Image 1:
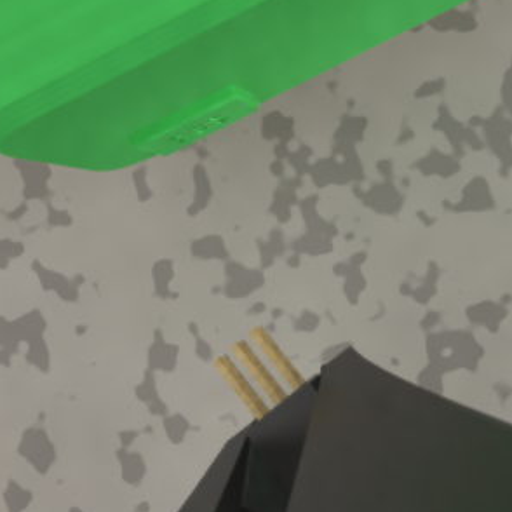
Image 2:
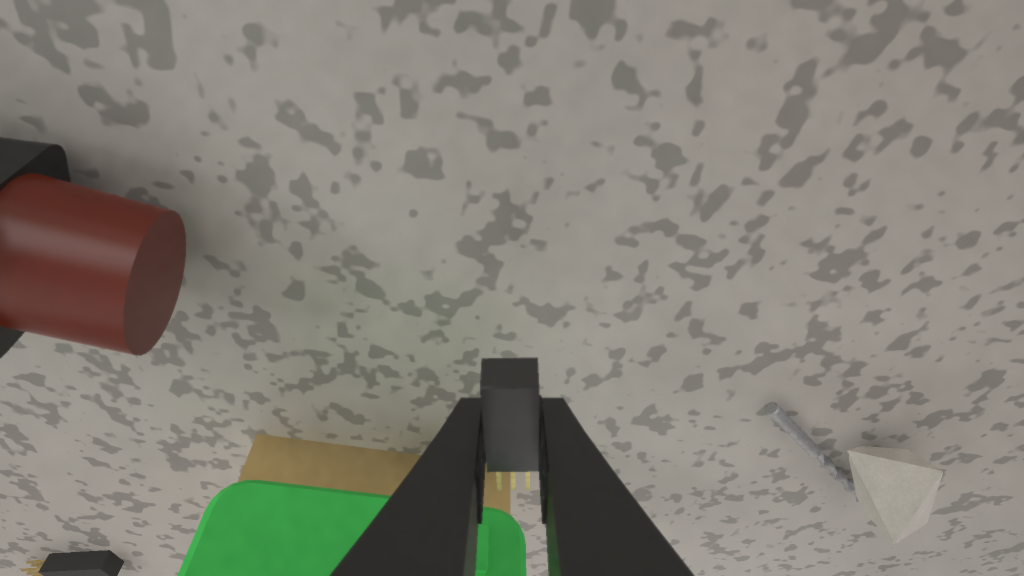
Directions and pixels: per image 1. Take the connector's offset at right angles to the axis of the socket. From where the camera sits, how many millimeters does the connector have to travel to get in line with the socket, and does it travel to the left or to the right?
5.5 mm, to the right
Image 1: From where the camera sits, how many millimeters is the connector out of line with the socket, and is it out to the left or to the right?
5.5 mm, to the left
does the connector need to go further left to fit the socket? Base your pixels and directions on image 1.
no
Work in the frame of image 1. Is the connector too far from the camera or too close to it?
Too far from the camera, by 3.6 mm.
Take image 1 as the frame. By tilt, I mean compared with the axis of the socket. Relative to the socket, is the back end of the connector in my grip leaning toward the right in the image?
Yes
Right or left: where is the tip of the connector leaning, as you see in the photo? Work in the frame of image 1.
left
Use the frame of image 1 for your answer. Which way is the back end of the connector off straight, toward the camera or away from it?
Toward the camera, by 2.6°.
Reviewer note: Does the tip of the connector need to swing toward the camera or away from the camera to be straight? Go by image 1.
The tip needs to swing 2.6° toward the camera.
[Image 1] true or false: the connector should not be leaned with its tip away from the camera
true
